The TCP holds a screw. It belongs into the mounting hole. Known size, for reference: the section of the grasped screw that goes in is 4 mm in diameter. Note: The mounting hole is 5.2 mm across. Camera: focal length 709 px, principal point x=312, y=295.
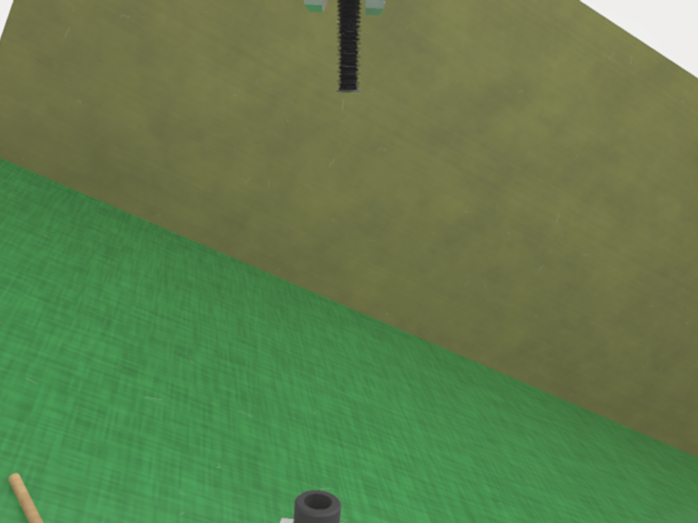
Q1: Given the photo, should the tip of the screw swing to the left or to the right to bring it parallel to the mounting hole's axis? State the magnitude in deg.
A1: left, 4°

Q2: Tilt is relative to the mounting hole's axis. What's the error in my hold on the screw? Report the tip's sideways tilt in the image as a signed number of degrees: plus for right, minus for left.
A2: 4°

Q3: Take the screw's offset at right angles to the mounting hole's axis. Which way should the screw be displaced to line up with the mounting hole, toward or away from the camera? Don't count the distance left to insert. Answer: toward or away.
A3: toward

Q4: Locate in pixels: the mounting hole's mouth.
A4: x=318, y=501

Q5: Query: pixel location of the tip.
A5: x=348, y=91

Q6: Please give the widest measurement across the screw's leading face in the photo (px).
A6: 25 px

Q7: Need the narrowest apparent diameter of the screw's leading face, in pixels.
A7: 1 px

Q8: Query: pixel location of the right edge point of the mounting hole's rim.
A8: x=332, y=502

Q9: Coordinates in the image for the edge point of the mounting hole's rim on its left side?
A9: x=303, y=500

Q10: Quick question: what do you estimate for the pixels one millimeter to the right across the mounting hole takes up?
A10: 5.5

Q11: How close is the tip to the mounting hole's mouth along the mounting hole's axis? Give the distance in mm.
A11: 71.7 mm

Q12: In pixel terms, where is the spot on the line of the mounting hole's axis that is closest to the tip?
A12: x=349, y=91

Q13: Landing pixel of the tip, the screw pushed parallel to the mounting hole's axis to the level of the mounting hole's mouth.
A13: x=318, y=489
